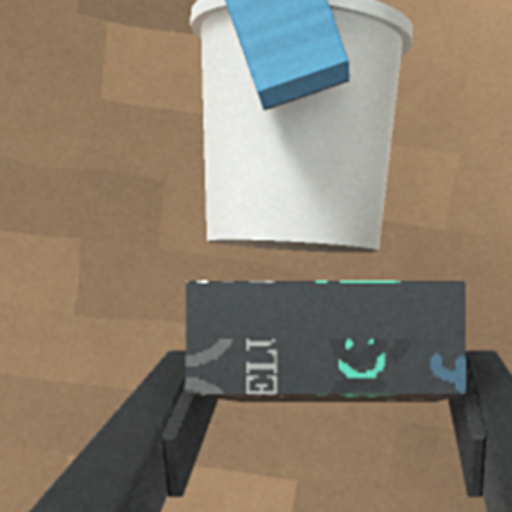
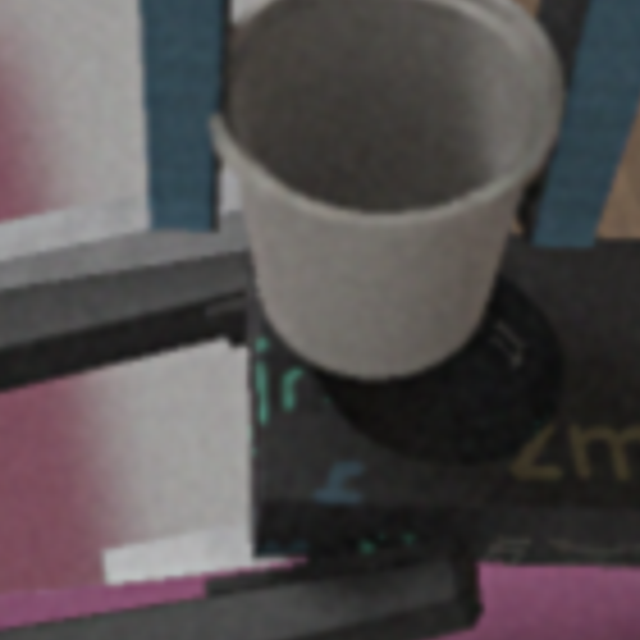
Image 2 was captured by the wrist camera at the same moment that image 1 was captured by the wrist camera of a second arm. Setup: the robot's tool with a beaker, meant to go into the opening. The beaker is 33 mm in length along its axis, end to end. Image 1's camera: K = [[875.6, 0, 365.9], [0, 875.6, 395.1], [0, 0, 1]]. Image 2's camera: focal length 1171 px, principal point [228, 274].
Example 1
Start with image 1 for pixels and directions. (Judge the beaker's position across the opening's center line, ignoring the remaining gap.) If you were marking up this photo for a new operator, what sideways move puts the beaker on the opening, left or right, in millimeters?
Right, 5.6 mm

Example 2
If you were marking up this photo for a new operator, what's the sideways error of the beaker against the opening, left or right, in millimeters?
Left, 5.6 mm

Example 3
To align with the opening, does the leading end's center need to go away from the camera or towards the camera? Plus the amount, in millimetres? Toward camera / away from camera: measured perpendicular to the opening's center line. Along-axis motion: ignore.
Away, 8.3 mm

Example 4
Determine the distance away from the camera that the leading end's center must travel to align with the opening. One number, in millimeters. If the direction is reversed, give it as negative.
8.3

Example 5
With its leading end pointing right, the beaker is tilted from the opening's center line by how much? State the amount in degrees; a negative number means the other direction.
-3

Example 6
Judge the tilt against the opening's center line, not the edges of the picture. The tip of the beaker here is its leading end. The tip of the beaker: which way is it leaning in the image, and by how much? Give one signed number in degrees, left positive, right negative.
3°

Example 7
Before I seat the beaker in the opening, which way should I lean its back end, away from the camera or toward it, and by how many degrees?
Away from the camera, by 8 degrees.

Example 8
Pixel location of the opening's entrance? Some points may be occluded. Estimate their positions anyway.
[328, 301]

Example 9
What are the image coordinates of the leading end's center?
[293, 246]

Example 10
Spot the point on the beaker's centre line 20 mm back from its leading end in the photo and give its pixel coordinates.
[299, 114]

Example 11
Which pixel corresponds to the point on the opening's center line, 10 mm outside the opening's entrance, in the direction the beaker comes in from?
[328, 241]

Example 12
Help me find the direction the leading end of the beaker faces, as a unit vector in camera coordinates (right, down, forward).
[-0.05, 0.99, 0.11]

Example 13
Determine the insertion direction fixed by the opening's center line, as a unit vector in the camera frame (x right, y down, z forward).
[0.00, 1.00, -0.03]

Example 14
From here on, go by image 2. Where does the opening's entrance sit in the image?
[437, 351]

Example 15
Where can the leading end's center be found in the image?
[372, 277]

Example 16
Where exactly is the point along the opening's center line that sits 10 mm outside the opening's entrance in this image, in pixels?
[455, 303]

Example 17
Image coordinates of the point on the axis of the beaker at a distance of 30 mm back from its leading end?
[380, 105]

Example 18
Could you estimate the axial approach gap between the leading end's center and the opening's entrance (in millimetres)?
7.4 mm

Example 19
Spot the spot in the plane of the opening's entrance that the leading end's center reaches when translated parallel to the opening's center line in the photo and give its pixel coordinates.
[362, 314]

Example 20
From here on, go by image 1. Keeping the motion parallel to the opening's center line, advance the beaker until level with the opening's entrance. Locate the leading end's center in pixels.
[293, 293]
